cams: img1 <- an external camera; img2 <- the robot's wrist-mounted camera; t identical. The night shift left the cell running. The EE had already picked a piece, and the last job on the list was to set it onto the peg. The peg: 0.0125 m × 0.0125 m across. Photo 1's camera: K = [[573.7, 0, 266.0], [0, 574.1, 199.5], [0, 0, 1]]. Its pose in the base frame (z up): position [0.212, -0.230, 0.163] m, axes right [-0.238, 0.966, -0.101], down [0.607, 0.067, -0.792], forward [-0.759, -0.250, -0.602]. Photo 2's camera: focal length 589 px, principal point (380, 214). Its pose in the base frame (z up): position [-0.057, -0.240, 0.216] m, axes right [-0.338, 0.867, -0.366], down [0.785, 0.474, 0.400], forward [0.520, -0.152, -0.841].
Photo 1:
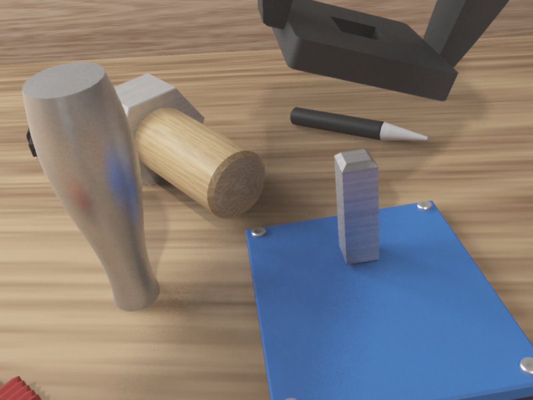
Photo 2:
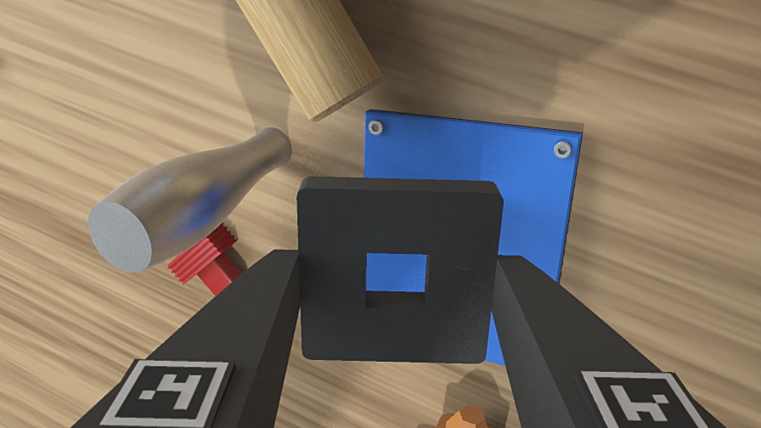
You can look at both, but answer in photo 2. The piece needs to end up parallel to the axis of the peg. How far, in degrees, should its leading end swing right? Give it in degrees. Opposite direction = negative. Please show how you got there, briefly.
Leading end at (396, 265)
10 mm back along its center line: (397, 283)
If it were straight, that would be at (383, 280)
The difference has a component of 13.2 px right
At about 3.7 px/mm, that's 13.2 / 3.7 = 3.6 mm
Its back end leans asin(3.6 / 10) = 21° that way, so its leading end points left
Answer: 21

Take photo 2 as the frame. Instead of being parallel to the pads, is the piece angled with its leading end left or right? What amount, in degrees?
0 degrees

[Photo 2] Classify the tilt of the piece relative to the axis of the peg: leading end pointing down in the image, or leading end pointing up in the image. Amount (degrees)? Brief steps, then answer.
Leading end at (396, 265)
10 mm back along its center line: (397, 283)
If it were straight, that would be at (383, 280)
The difference has a component of 1.9 px down in the image
At about 3.51 px/mm, that's 1.9 / 3.51 = 0.5 mm
Its back end leans asin(0.5 / 10) = 3° that way, so its leading end points up in the image
Answer: 3 degrees up

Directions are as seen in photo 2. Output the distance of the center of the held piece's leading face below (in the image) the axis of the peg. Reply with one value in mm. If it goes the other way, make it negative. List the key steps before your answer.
Leading end at (396, 265), peg at (428, 240)
Gap along the axis ≈ 33.6 mm
Pushed straight on, it lands at (431, 224)
Its miss has a component of 16.7 px up in the image
Scale that way ≈ 2.87 px/mm
Offset = 16.7 / 2.87 = 5.8 mm
Answer: -5.8

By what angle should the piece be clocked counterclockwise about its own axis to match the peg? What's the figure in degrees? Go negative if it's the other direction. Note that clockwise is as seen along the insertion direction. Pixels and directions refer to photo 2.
0
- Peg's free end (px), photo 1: (355, 156)
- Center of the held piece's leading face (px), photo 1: (350, 56)
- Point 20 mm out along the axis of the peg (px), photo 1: (353, 102)
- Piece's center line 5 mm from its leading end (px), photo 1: (355, 41)
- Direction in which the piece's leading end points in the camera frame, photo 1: [-0.25, 0.82, 0.51]
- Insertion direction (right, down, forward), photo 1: [0.11, 0.84, 0.53]
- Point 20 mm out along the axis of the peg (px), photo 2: (408, 264)
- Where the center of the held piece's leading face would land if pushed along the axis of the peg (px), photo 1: (353, 148)

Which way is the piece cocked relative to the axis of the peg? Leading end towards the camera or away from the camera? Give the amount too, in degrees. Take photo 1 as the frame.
3 degrees towards

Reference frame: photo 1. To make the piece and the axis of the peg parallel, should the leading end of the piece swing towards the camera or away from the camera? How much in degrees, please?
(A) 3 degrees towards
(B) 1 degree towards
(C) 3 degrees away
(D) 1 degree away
C

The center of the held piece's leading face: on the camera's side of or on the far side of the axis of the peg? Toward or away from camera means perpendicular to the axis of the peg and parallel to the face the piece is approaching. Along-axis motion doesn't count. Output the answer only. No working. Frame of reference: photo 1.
Far side

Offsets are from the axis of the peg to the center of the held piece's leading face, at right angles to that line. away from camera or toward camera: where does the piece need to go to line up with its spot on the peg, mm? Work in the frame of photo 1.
toward camera, 5.9 mm
